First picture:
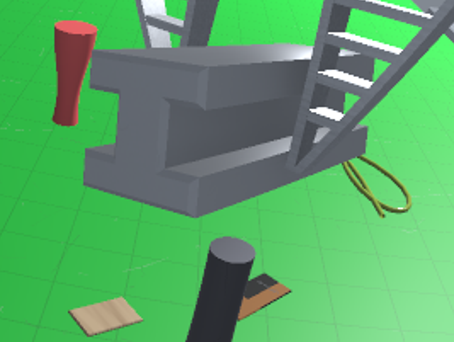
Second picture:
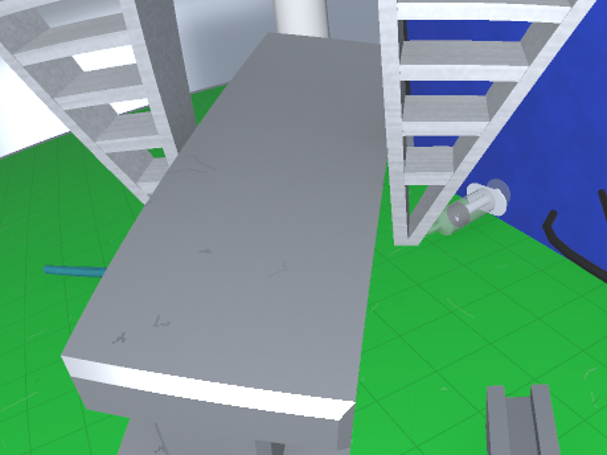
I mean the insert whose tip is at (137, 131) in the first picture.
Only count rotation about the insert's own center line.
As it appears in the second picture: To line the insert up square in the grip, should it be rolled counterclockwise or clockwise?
Counterclockwise
